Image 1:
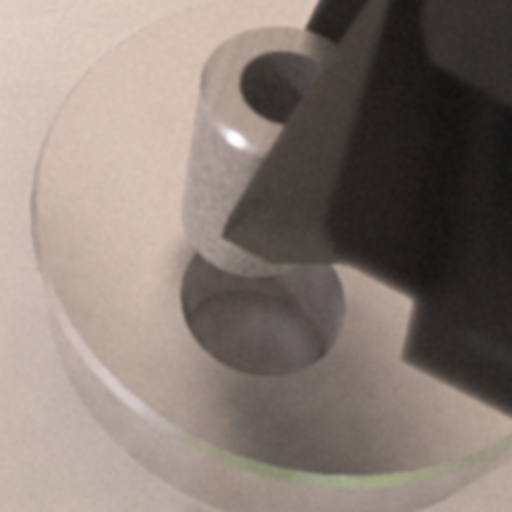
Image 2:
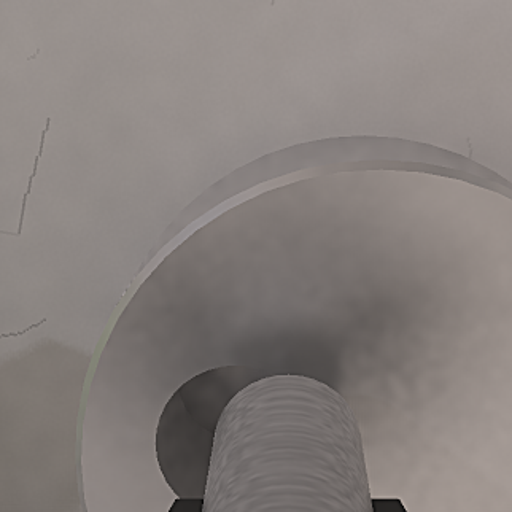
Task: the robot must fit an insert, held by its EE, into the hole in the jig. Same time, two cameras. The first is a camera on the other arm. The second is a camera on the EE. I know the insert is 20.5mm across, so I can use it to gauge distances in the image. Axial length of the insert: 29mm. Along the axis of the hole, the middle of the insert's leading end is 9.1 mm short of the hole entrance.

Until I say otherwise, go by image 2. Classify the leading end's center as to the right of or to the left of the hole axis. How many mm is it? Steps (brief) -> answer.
Leading end at [287, 444], hole at [236, 443]
Gap along the axis ≈ 9.1 mm
Pushed straight in, it lands at [287, 411]
Its miss has a component of 49.1 px to the right
Scale that way ≈ 6.62 px/mm
Offset = 49.1 / 6.62 = 7.4 mm
Answer: Right, 7.4 mm
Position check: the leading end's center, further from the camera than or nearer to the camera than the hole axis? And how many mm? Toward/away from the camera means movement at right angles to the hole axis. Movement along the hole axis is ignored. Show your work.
Image 2: leading end at [287, 444], hole at [236, 443]
Image 1: leading end at [250, 213], hole at [262, 297]
Let g be the gap along the axis, d the offset away from image 2's camera, and s the offset to the right in image 2
s ≈ 7.4 mm
In image 2 it looks -0.7 mm out along the axis: 0.5 g + 0.86 d - 0.05 s = -0.7
In image 1 it looks -4.7 mm across the axis (right is positive): 0.99 d + 0.11 s = -4.7
Solving: g = 8.9 mm, d = -5.6 mm
Answer: Nearer, 5.6 mm
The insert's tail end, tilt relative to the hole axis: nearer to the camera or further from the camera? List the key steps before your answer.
Leading end at [287, 444]
10 mm back along its center line: [287, 491]
If it were straight, that would be at [287, 488]
The difference has a component of 3.3 px further from the camera
At about 7.56 px/mm, that's 3.3 / 7.56 = 0.4 mm
Its tail end leans asin(0.4 / 10) = 2° that way, so its leading end points nearer to the camera
Answer: Further
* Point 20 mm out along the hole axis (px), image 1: [280, 229]
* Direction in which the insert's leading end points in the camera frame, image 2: [0.00, -0.12, 0.99]
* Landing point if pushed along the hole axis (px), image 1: [244, 244]
